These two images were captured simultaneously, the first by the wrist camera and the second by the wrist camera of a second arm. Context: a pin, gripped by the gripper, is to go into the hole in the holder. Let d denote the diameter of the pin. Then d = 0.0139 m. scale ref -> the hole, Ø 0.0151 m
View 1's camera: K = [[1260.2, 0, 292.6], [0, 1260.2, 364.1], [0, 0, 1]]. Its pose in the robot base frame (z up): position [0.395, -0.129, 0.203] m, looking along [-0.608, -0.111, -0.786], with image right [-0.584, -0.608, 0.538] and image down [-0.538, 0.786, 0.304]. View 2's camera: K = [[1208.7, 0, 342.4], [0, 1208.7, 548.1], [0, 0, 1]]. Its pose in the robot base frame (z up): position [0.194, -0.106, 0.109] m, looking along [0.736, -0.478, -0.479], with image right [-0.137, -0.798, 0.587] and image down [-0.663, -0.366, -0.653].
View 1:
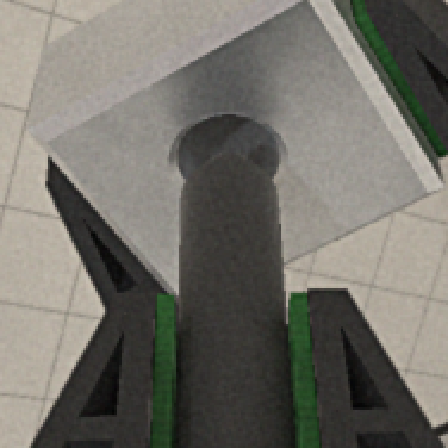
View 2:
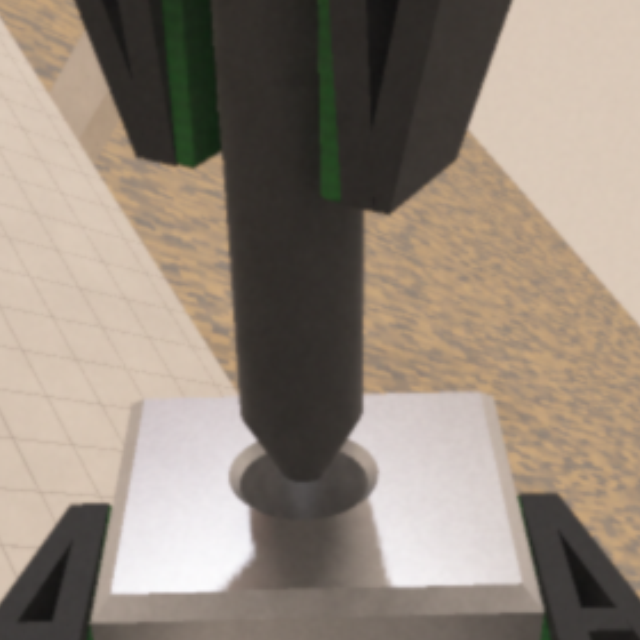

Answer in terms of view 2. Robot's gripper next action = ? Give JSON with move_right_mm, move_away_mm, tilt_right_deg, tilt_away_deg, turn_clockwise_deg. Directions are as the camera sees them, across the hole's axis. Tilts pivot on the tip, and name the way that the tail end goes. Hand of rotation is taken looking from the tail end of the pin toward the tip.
{"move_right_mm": 0.0, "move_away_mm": 0.0, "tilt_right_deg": 0, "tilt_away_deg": 0, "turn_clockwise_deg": 0}
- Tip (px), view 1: (228, 166)
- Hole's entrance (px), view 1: (228, 163)
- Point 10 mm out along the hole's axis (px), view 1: (229, 204)
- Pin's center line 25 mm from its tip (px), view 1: (231, 275)
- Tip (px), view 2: (303, 468)
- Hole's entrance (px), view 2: (303, 473)
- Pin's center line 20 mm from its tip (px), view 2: (298, 316)
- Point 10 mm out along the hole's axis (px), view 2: (301, 401)
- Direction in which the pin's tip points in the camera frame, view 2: [0.00, 0.77, 0.64]
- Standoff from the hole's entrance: 0.6 mm
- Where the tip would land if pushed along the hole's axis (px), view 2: (303, 473)
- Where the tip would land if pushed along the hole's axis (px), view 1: (228, 163)

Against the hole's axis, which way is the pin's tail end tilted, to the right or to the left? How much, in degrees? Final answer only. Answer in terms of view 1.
0°

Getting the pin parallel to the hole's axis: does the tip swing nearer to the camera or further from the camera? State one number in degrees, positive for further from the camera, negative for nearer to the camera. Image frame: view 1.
0
